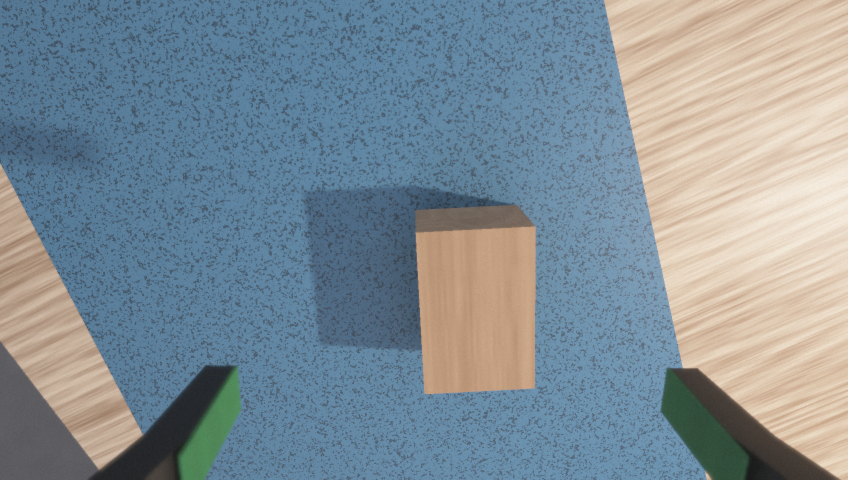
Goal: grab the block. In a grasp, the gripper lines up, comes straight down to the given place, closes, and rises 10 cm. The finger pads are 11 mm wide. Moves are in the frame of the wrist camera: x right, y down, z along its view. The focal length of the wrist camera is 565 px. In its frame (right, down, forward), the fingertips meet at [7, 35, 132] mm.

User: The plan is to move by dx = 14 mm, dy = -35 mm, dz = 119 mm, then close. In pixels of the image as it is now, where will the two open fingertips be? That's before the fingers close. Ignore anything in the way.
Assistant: [358, 237] and [580, 239]

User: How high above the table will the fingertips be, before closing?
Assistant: 26 mm

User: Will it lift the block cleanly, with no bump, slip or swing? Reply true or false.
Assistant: true
